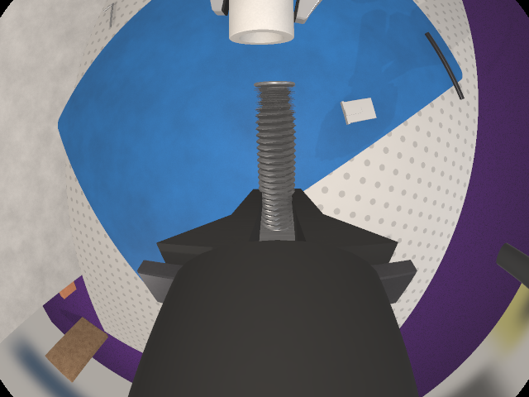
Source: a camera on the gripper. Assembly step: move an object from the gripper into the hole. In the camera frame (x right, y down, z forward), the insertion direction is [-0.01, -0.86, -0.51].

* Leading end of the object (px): [274, 82]
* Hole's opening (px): [261, 38]
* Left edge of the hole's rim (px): [239, 39]
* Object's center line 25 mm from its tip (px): [275, 133]
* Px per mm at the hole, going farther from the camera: 0.5
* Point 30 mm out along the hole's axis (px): [262, 96]
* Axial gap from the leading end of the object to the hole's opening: 23.1 mm
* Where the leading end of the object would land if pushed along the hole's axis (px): [274, 36]
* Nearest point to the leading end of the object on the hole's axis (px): [262, 82]
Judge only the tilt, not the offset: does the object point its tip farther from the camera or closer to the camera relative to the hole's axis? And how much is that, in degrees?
2° farther
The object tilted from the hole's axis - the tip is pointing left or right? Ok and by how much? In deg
1° left
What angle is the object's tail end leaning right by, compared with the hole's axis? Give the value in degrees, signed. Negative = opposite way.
1
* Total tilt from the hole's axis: 2°
